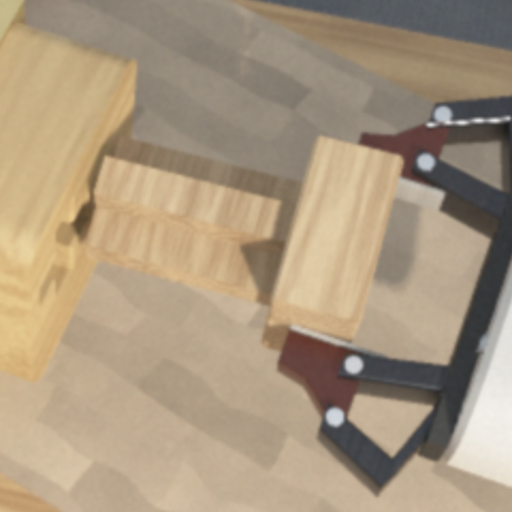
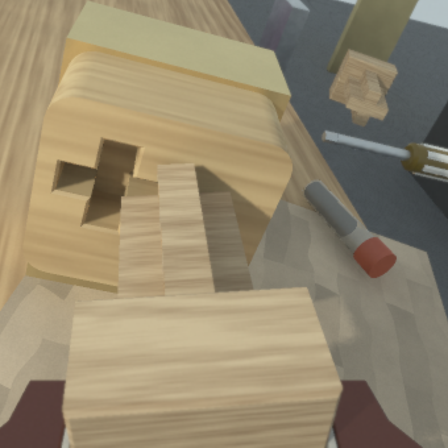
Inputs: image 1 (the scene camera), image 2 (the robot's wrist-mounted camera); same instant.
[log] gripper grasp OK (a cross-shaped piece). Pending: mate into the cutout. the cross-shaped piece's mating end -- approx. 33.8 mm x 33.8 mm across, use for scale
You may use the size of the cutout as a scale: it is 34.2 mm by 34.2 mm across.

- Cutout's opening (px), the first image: [64, 252]
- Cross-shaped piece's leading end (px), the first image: [102, 196]
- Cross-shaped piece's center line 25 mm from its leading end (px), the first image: [187, 218]
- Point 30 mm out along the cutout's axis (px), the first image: [166, 287]
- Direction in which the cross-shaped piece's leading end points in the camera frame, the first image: [-0.96, -0.26, 0.13]
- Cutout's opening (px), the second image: [111, 189]
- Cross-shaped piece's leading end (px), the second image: [176, 207]
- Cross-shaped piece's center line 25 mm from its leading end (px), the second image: [182, 266]
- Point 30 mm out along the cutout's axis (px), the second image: [97, 257]
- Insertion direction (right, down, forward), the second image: [0.00, -0.51, 0.86]
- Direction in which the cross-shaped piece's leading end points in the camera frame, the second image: [-0.08, -0.53, 0.84]
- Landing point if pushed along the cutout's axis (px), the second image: [176, 201]
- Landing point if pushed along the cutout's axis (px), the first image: [93, 193]
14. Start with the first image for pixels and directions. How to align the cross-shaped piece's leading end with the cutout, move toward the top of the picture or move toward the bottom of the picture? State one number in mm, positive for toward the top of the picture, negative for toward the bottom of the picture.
-18.1
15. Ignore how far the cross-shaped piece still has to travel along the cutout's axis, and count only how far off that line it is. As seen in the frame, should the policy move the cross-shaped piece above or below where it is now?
Below
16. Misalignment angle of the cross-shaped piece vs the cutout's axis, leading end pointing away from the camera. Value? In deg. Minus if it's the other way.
-3
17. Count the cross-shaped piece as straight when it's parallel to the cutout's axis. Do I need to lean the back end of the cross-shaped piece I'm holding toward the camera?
Yes.
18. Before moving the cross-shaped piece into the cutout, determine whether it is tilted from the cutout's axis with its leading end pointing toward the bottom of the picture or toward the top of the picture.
Down
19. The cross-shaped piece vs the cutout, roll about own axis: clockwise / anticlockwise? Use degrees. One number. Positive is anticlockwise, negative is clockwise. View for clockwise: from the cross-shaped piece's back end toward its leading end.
16
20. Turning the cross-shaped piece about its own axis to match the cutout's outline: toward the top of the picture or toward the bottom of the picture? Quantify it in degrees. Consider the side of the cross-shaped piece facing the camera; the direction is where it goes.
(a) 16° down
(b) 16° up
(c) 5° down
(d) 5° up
b
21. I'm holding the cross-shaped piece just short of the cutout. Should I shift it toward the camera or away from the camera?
I should shift it toward the camera.
